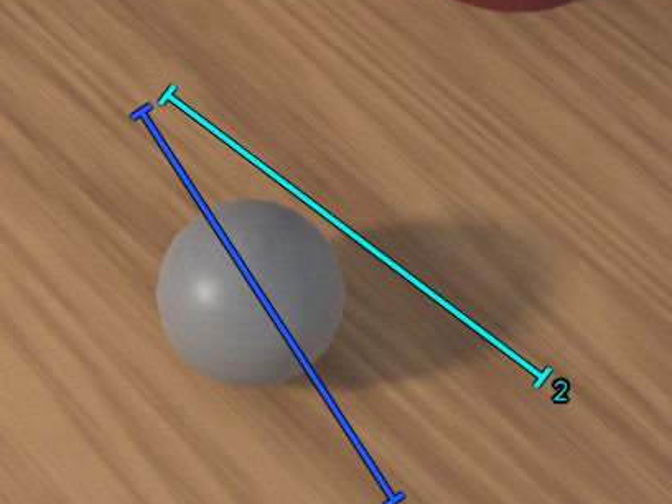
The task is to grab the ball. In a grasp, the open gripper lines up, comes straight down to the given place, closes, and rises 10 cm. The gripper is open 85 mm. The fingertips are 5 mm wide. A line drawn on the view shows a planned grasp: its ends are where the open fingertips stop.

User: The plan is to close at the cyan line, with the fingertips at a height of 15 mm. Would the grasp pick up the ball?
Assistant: No.
